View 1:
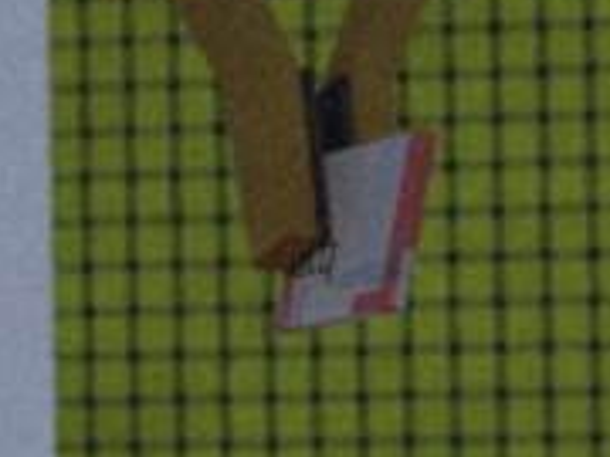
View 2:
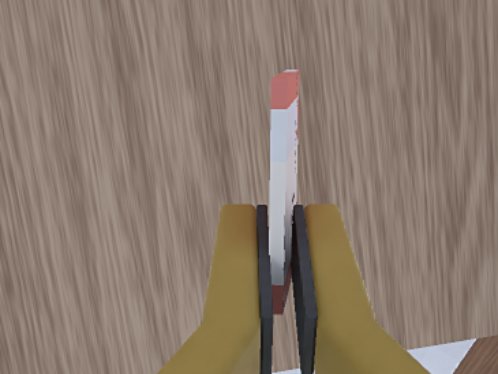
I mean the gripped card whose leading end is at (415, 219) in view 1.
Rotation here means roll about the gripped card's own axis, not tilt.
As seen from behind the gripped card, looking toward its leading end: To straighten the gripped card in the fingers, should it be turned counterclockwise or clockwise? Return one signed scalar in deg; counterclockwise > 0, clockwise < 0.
-7.8

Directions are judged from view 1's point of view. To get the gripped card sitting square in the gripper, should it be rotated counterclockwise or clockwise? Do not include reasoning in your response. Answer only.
Counterclockwise

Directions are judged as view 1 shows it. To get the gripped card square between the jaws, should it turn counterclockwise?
Yes

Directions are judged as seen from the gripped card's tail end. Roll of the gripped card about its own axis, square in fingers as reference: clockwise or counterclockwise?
Counterclockwise
